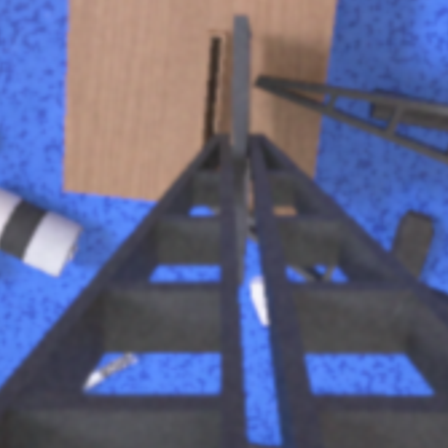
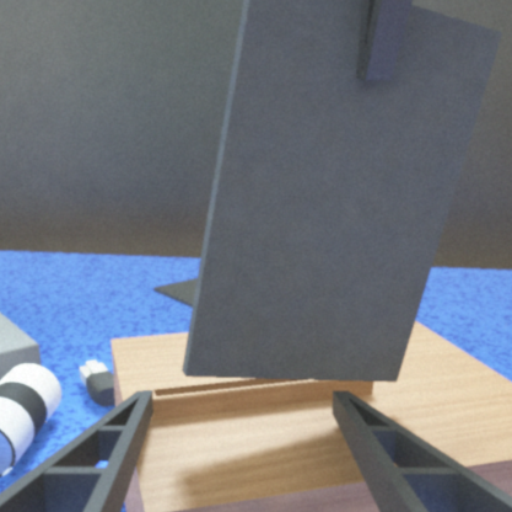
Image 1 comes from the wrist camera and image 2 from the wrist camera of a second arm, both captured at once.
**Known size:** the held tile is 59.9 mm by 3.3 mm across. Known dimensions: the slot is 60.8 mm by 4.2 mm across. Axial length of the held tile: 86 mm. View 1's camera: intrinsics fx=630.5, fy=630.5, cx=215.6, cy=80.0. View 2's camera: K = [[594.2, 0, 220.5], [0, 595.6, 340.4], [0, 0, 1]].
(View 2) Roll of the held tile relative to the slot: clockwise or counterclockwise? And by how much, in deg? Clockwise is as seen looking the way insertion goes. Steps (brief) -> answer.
Across its leading end, its midline runs from (183, 374) to (393, 379)
Matched to the slot, that would run from (181, 369) to (398, 383)
So it's rolled about 5° counterclockwise
Final answer: Counterclockwise, 5°
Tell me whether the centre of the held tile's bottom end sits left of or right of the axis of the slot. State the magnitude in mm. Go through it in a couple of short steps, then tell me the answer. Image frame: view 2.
Leading end at (295, 377), slot at (263, 381)
Gap along the axis ≈ 7.0 mm
Pushed straight in, it lands at (294, 401)
Its miss has a component of 31.5 px right
Scale that way ≈ 3.75 px/mm
Offset = 31.5 / 3.75 = 8.4 mm
Final answer: Right, 8.4 mm
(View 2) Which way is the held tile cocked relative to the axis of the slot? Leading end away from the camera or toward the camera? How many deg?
Toward, 3°
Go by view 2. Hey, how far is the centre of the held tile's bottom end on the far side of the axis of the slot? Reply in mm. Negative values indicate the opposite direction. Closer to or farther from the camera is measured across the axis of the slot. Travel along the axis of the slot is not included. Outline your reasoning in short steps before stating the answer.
View 2: leading end at (295, 377), slot at (263, 381)
View 1: leading end at (245, 115), slot at (209, 117)
Let g be the gap along the axis, d the offset away from view 2's camera, and s the offset to the right in view 2
s ≈ 8.4 mm
In view 2 it looks 1.4 mm out along the axis: 0.9 g + 0.44 d - 0.01 s = 1.4
In view 1 it looks 11.9 mm across the axis (right is positive): -0.99 d + 0.12 s = 11.9
Solving: g = 7.0 mm, d = -11.0 mm
Final answer: -11.0
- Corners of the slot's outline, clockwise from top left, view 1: (210, 35), (222, 37), (208, 194), (197, 193)
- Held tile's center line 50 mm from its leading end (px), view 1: (242, 132)
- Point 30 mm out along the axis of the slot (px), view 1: (201, 142)
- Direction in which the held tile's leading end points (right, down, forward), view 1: [0.06, -0.04, 1.00]
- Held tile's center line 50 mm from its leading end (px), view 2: (343, 176)
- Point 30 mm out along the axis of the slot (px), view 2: (267, 276)
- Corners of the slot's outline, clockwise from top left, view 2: (153, 389), (361, 367), (367, 373), (155, 396)
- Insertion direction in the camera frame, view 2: [0.00, 0.93, 0.38]
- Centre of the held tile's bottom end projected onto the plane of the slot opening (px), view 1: (246, 110)
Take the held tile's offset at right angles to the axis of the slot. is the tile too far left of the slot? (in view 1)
no
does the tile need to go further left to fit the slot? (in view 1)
yes
